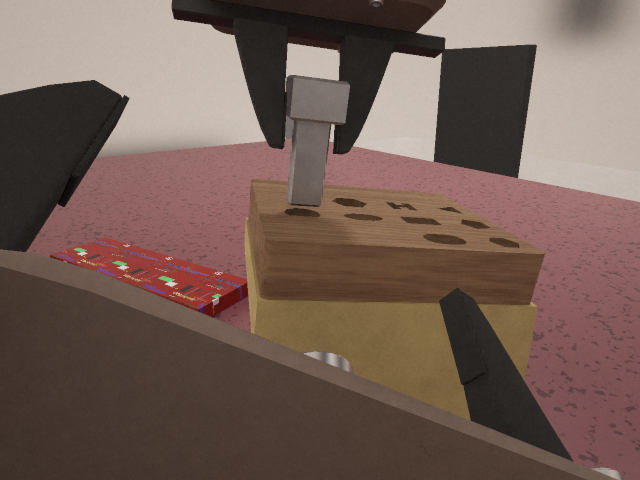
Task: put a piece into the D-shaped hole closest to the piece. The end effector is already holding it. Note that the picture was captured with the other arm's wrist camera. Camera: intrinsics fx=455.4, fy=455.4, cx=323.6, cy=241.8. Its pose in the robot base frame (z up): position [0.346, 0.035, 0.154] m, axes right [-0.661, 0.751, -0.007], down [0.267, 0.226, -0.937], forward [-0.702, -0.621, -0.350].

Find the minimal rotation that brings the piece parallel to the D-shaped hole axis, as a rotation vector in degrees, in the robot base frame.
[0, 0, 0]
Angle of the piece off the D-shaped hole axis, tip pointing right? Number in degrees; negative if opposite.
0.2
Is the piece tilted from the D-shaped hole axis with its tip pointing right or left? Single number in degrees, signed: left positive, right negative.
-0.2
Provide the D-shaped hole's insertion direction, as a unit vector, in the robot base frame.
[0.11, -0.08, -0.99]
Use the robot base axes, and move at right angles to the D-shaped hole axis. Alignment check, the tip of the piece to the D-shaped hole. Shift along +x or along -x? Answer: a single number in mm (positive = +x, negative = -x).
0.1
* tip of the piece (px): [303, 204]
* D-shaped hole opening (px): [302, 213]
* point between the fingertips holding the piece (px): [309, 150]
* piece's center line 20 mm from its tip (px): [309, 155]
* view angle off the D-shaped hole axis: 74.5°
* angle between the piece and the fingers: 17.7°
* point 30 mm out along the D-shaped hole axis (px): [310, 139]
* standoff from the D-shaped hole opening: 3.9 mm
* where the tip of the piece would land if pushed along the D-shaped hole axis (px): [302, 213]
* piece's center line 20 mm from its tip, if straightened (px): [309, 155]
